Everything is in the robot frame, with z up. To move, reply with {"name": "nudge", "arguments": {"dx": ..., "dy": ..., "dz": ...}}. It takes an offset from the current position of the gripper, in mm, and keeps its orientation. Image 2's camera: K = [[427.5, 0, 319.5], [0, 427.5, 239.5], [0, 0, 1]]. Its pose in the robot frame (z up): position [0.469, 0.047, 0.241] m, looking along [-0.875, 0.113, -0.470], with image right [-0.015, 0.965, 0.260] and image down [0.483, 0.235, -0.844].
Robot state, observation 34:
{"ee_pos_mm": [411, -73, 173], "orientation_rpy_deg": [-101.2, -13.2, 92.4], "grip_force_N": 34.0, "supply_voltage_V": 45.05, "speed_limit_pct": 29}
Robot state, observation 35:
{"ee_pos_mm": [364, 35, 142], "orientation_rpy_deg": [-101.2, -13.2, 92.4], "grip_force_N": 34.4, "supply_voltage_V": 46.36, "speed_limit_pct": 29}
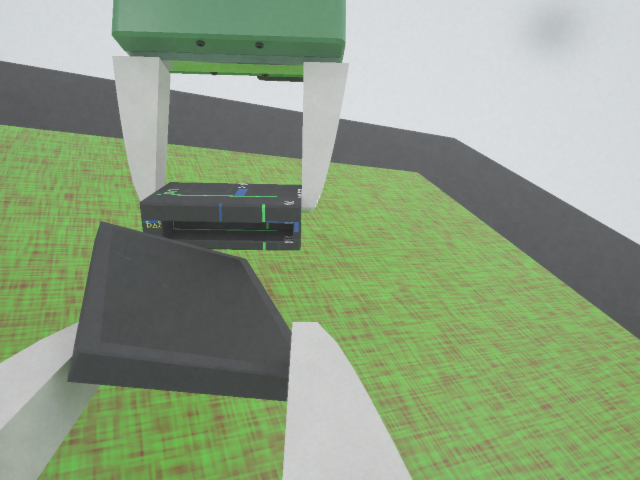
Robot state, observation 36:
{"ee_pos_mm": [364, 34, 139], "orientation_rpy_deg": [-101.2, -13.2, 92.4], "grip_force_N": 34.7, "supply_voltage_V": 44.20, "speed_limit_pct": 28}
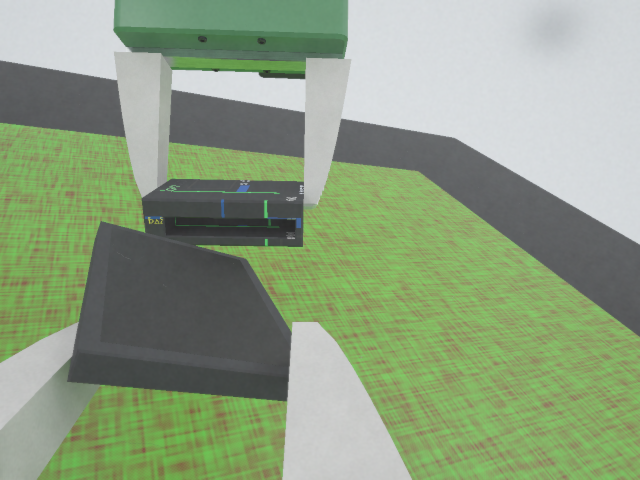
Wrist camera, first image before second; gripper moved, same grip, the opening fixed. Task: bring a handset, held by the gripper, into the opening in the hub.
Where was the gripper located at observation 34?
[411, -73, 173]
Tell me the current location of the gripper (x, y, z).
[364, 34, 139]
